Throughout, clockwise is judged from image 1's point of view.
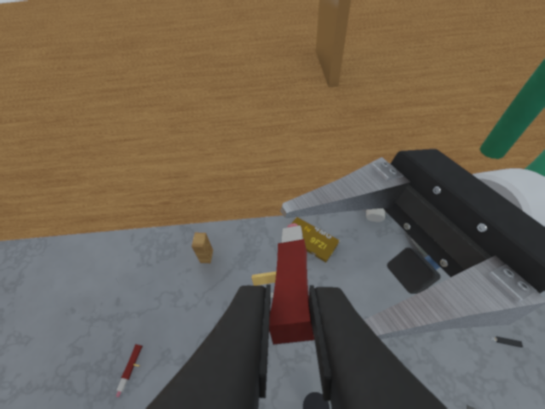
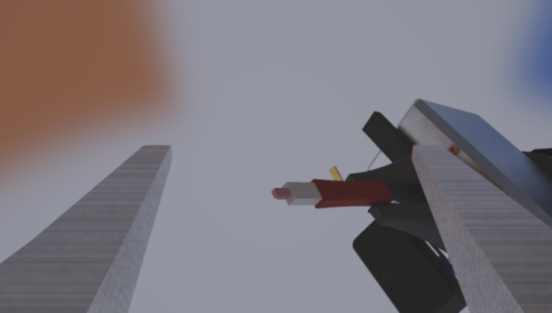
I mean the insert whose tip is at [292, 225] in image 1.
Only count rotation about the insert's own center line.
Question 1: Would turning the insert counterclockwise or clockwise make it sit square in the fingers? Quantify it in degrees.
clockwise, 12°
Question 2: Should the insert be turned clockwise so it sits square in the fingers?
yes
